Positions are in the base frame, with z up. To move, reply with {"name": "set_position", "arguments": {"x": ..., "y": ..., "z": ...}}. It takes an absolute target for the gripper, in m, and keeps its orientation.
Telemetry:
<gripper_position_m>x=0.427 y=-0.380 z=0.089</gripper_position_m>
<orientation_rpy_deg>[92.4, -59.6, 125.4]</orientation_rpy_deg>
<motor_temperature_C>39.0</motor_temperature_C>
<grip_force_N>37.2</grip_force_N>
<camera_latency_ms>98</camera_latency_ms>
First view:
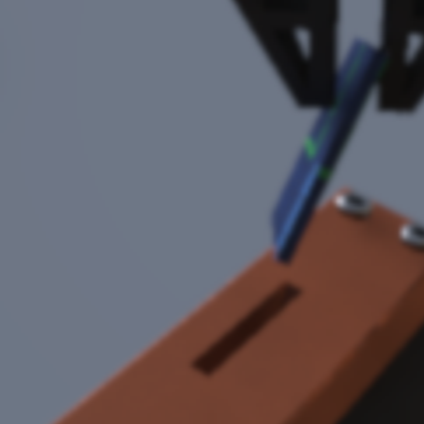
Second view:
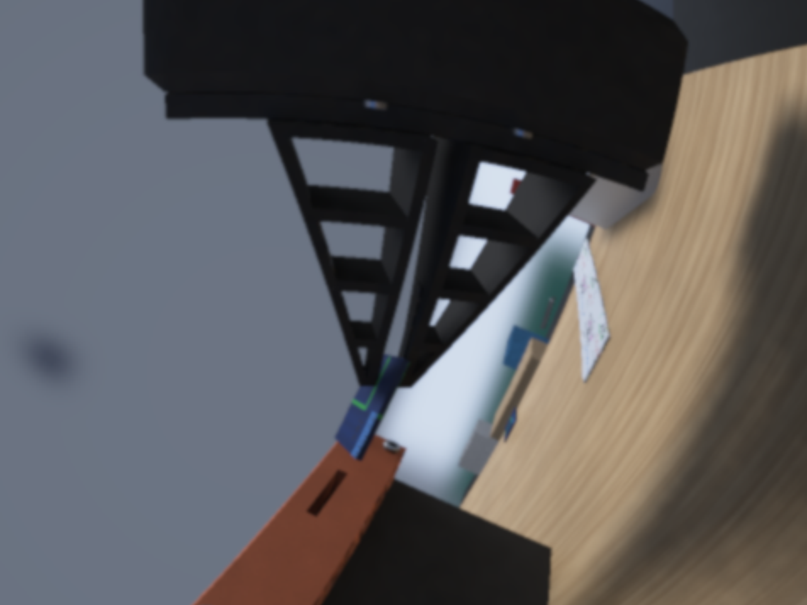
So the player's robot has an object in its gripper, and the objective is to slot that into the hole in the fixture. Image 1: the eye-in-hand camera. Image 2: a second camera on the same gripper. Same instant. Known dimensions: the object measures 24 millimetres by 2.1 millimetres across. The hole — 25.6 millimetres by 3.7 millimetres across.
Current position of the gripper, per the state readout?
x=0.427 y=-0.380 z=0.089
